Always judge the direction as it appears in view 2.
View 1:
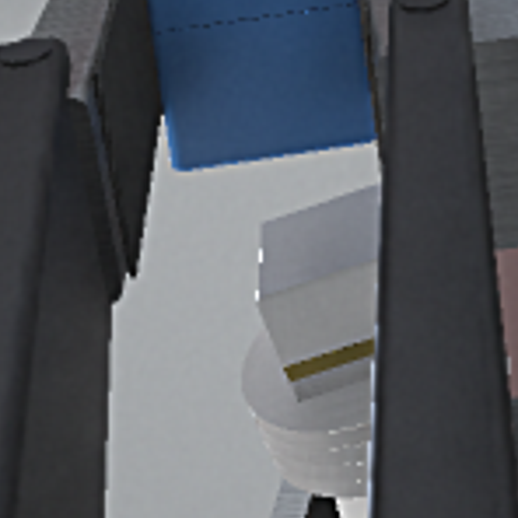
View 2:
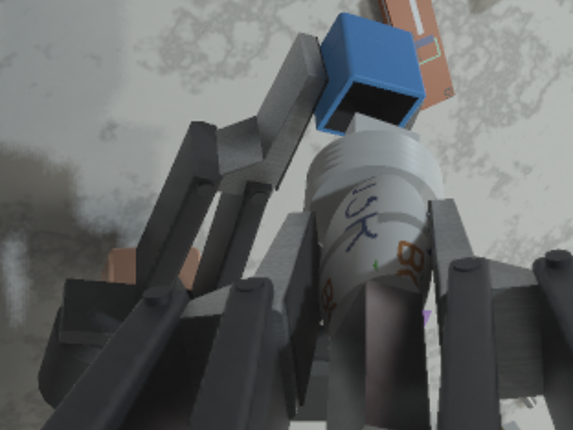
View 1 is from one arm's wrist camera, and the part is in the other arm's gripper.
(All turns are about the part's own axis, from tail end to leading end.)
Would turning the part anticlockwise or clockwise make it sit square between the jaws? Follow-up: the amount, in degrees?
Anticlockwise, 28°
